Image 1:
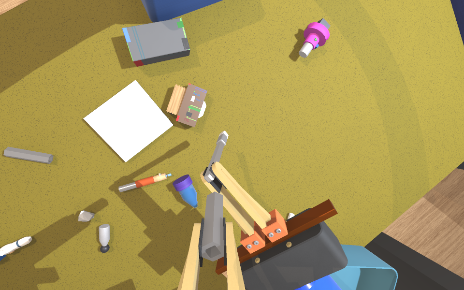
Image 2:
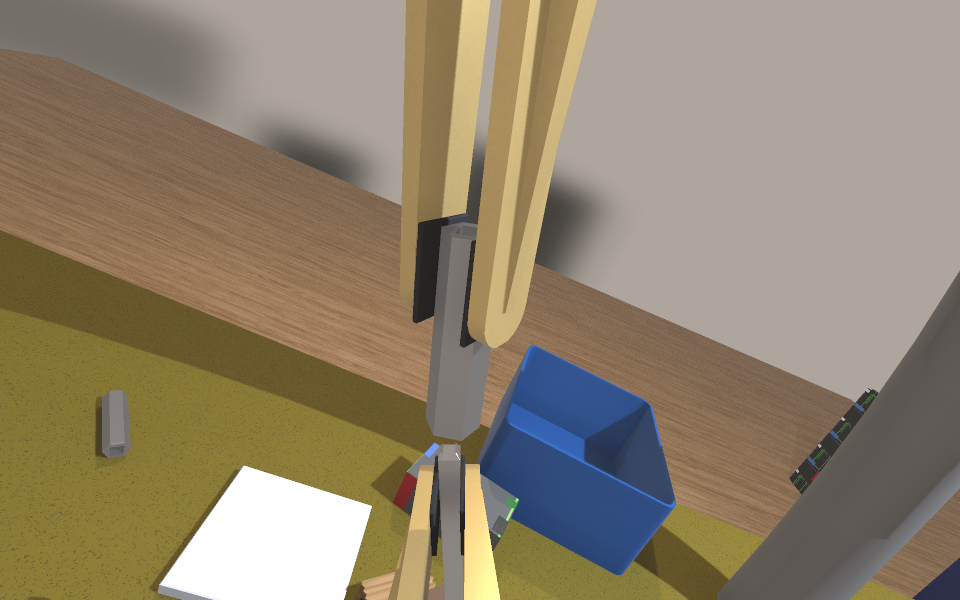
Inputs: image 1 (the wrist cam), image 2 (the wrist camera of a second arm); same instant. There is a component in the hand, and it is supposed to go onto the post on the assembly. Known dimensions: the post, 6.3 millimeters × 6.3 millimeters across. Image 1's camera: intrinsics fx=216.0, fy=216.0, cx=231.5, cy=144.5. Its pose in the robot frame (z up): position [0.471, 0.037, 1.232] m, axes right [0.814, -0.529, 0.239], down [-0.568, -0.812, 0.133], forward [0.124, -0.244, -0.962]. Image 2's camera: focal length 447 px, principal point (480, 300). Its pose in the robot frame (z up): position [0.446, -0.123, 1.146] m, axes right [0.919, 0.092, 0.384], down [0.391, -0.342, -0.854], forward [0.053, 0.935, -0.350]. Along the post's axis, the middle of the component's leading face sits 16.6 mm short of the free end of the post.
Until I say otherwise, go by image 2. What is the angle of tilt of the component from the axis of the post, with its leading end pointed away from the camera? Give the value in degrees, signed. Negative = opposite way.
4
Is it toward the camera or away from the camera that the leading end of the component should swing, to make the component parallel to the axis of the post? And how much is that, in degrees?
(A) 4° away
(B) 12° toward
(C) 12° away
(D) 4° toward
D
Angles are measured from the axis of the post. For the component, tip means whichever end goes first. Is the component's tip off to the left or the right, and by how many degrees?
The left, 7°
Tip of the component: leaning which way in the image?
Left
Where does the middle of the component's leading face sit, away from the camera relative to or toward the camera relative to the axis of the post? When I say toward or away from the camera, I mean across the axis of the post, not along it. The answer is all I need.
toward
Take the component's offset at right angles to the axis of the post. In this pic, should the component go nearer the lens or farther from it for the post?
Farther
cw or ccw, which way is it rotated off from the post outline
cw
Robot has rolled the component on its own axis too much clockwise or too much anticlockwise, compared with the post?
clockwise
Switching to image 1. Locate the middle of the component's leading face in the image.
(215, 199)
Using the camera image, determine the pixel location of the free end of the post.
(208, 179)
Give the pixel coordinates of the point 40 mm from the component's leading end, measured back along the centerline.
(213, 238)
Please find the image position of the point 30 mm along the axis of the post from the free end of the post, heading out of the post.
(200, 201)
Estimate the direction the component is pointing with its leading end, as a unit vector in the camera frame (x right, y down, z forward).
[-0.05, -0.34, 0.94]
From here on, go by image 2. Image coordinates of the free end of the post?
(449, 448)
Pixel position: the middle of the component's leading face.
(452, 422)
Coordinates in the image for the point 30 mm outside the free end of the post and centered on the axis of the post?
(445, 356)
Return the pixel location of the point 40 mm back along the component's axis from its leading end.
(469, 275)
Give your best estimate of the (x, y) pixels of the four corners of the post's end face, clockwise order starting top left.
(440, 442), (458, 442), (458, 454), (439, 455)
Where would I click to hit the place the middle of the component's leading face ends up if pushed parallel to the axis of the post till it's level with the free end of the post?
(453, 474)
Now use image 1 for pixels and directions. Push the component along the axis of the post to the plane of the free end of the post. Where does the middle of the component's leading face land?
(218, 187)
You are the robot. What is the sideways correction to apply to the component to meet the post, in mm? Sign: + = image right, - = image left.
-9 mm
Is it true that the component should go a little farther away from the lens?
No
